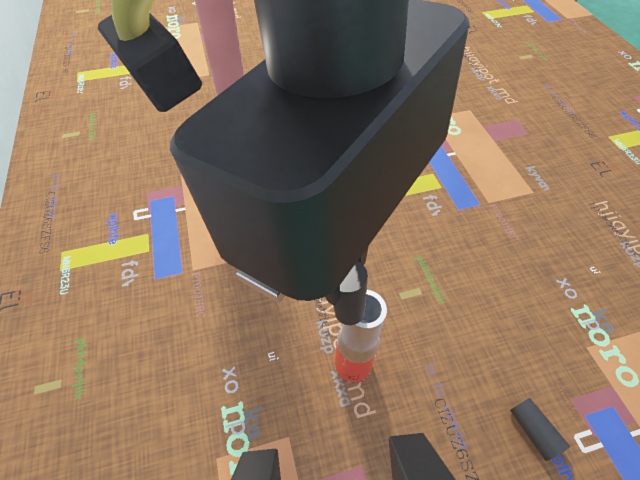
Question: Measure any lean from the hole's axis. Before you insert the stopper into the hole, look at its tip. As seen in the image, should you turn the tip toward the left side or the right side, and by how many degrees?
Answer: The left side, 6 degrees
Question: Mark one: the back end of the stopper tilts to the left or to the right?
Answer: left
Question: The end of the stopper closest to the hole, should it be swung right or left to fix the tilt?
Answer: It should be swung left.
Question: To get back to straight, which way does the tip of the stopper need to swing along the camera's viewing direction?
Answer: Away from the camera
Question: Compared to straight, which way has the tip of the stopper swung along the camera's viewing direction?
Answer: Toward the camera
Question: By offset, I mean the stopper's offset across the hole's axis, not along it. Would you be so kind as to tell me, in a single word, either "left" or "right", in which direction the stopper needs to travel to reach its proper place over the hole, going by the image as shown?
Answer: right
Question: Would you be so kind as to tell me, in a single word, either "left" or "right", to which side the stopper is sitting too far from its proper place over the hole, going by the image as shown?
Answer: left
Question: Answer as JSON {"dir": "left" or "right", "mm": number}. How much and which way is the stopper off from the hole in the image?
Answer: {"dir": "left", "mm": 10.5}
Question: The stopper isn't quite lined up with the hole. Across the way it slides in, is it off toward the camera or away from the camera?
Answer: toward
